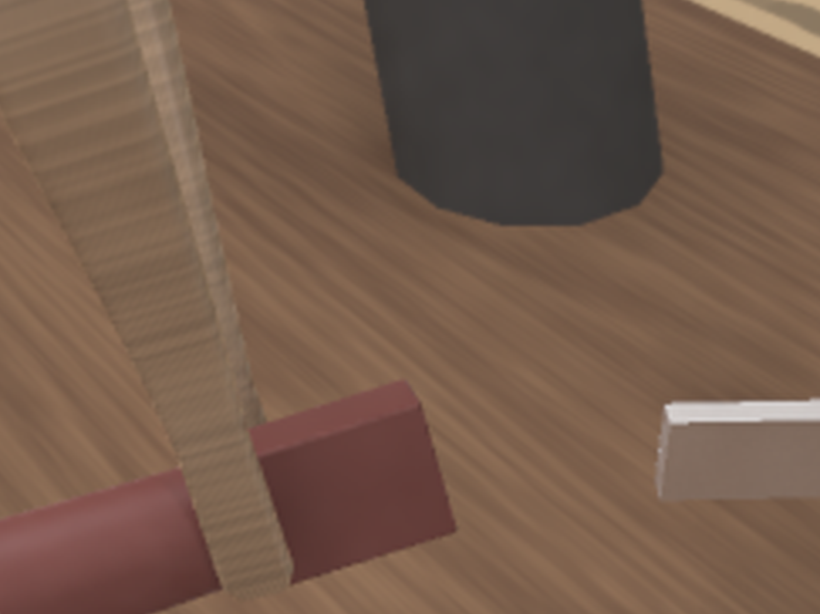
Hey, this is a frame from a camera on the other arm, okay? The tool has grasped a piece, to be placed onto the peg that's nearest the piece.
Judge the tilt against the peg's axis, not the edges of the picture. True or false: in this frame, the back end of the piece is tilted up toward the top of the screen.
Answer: False
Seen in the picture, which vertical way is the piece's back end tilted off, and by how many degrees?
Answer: Down, 17°
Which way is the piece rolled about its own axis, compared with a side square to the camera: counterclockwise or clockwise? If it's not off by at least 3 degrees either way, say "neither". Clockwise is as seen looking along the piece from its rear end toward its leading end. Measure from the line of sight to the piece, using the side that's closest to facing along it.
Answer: clockwise
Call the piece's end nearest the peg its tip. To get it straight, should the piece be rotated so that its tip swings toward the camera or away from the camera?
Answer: Toward the camera
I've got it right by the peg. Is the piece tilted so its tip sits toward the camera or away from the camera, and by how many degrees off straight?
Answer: Tip away from the camera, 2°
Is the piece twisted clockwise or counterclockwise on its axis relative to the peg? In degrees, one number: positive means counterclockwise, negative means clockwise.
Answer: 17
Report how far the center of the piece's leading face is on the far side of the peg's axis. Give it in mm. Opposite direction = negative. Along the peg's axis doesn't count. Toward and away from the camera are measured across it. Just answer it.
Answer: 2.5
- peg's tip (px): [662, 452]
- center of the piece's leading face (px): [431, 454]
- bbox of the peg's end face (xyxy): [654, 404, 670, 500]
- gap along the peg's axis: 23.5 mm
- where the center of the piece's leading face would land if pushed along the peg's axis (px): [657, 449]
